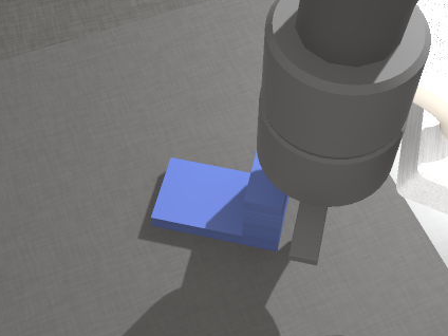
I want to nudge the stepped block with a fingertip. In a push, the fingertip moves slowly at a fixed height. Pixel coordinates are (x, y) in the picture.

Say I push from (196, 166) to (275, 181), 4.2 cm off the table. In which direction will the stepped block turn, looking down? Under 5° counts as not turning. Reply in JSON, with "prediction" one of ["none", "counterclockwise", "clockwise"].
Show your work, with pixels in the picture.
In the picture, it goes mostly right.
The center of mass is at (246, 196). Projected to the push's height, it's at (247, 176).
The push's line passes through the center of mass.
Pushing right, through the center of mass, slides it with almost no turn.
Answer: {"prediction": "none"}
